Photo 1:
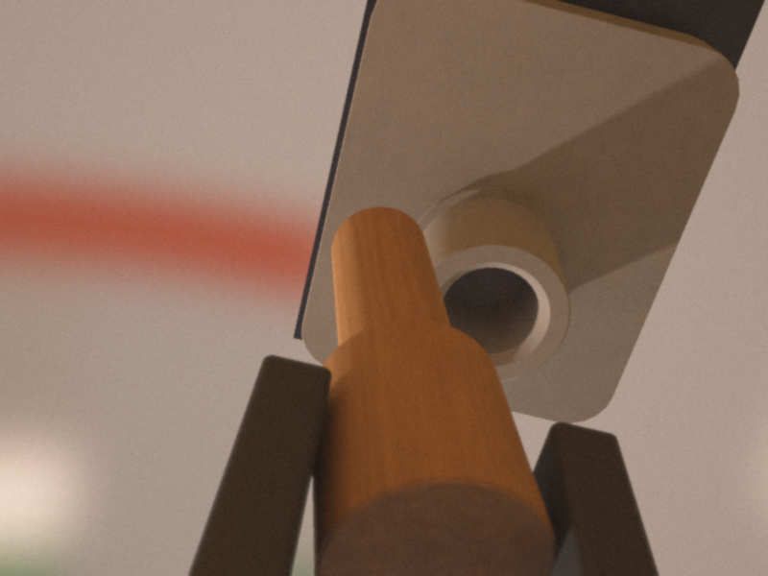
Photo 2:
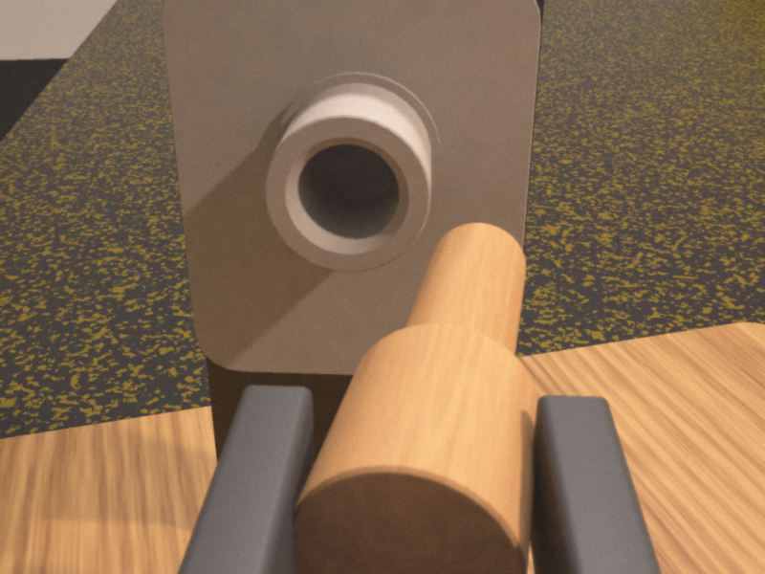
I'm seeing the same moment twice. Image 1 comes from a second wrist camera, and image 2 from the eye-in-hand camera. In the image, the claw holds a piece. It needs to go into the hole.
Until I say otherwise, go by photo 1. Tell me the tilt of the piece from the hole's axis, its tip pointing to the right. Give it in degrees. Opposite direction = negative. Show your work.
Tip at (378, 245)
50 mm back along its center line: (405, 396)
If it were straight, that would be at (356, 385)
The difference has a component of 48.2 px to the right
At about 6.91 px/mm, that's 48.2 / 6.91 = 7.0 mm
Its rear end leans asin(7.0 / 50) = 8° that way, so its tip points to the left
=> -8

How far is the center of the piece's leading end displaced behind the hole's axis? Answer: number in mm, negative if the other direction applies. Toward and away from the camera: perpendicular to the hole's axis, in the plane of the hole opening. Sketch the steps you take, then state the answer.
Photo 1: tip at (378, 245), hole at (490, 316)
Photo 2: tip at (479, 262), hole at (346, 197)
Let g be the gap along the axis, d the offset away from photo 1's camera, and s the offset to the right in photo 1
s ≈ -22.6 mm
In photo 1 it looks -15.9 mm out along the axis: 0.48 g + 0.87 d + 0.12 s = -15.9
In photo 2 it looks 5.6 mm out along the axis: 0.36 g - 0.81 d + 0.46 s = 5.6
Solving: g = 4.6 mm, d = -17.7 mm
=> -17.7

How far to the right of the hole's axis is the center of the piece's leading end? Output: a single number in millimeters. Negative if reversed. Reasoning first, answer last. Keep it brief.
Tip at (378, 245), hole at (490, 316)
Gap along the axis ≈ 4.3 mm
Pushed straight in, it lands at (379, 237)
Its miss has a component of 111.6 px to the left
Scale that way ≈ 4.93 px/mm
Offset = 111.6 / 4.93 = 22.6 mm
=> -22.6

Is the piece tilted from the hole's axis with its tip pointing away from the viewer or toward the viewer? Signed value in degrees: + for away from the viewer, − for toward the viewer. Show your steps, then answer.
Tip at (378, 245)
50 mm back along its center line: (405, 396)
If it were straight, that would be at (356, 385)
The difference has a component of 12.2 px away from the viewer
At about 5.84 px/mm, that's 12.2 / 5.84 = 2.1 mm
Its rear end leans asin(2.1 / 50) = 2° that way, so its tip points toward the viewer
=> -2
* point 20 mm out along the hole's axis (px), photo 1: (496, 366)
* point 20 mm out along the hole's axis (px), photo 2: (336, 237)
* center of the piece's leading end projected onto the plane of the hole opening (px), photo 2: (478, 253)

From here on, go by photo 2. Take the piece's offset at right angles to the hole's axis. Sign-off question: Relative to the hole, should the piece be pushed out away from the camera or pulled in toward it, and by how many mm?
In toward the camera, 10.3 mm

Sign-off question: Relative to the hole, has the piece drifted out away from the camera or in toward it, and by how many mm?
Out away from the camera, 10.3 mm

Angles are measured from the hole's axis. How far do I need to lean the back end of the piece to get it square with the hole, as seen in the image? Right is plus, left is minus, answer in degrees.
8°

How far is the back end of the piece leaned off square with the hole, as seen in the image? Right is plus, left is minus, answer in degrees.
-8°
